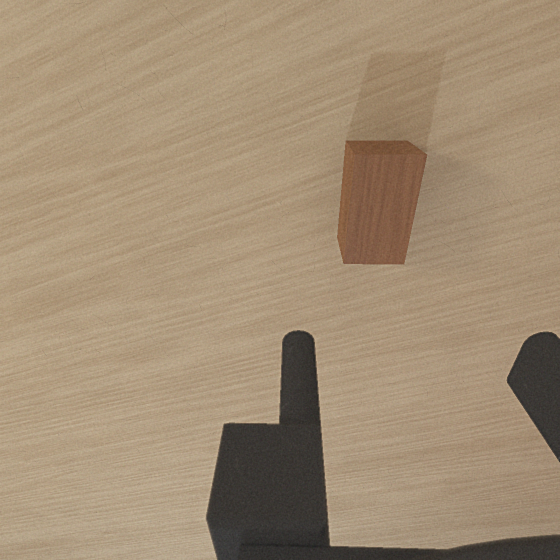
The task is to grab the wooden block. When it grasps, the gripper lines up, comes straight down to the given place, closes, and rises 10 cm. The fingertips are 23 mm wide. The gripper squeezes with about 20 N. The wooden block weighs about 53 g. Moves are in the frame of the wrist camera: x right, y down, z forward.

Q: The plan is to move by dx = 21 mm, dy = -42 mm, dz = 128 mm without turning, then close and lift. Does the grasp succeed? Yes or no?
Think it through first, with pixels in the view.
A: Open fingertips: (326, 253) and (417, 253)
Their height above the table: 15 mm
Way in: clear.
The fingers overlap it by 22 mm from their tips.
Width at the pads: 36 mm
Once gripped, the pads press on it head-on.
Weight: about 53 g
Center of mass: (375, 202), 31 mm horizontally from the middle of where it's gripped
The pads can hold that.
Answer: Yes
